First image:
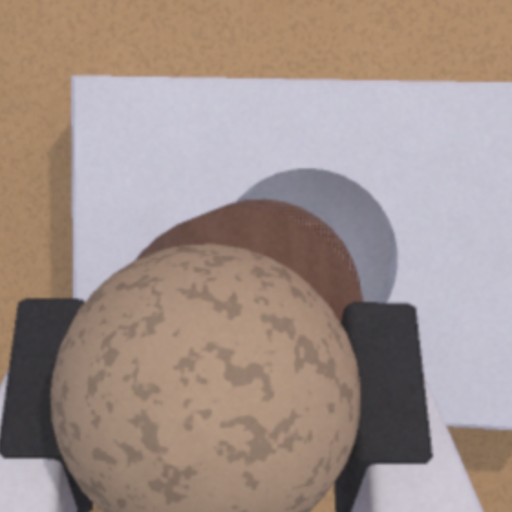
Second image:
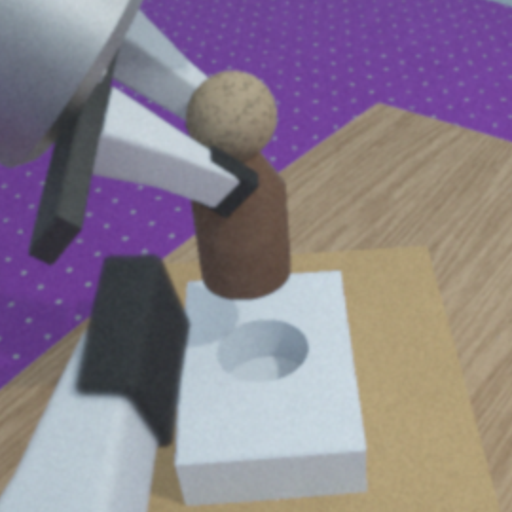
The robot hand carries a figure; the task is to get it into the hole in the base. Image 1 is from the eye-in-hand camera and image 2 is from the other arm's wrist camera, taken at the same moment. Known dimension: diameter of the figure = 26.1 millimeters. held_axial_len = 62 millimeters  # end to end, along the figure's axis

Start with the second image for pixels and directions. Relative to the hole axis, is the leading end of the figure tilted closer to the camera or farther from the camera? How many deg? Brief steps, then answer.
If it were straight, the figure would be seen about 53° from end-on
It's seen about 53° from end-on
Its tail end leans 53 - 53 = 0°
=> 0°
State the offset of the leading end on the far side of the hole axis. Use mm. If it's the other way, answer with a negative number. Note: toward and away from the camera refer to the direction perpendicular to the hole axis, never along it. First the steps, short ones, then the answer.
Leading end at (246, 273), hole at (262, 349)
Gap along the axis ≈ 25.6 mm
Pushed straight in, it lands at (254, 339)
Its miss has a component of 10.9 px farther from the camera
Scale that way ≈ 2.19 px/mm
Offset = 10.9 / 2.19 = 5.0 mm
=> 5.0
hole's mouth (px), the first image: (304, 262)
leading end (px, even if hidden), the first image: (259, 301)
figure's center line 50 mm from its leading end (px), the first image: (206, 396)
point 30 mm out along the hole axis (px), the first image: (296, 287)
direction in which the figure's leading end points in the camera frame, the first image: [0.14, -0.24, 0.96]
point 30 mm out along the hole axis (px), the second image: (254, 270)
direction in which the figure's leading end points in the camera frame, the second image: [-0.04, 0.74, 0.67]
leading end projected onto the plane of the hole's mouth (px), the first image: (272, 277)
